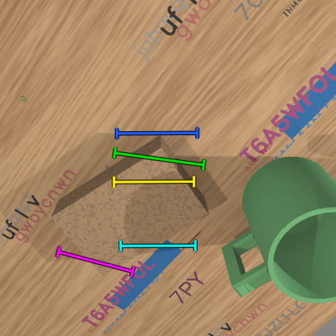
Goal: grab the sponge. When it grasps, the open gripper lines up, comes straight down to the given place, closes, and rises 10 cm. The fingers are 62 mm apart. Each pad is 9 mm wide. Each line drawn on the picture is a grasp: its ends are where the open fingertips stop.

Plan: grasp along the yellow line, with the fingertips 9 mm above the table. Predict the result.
A finger hits the sponge on the way in.
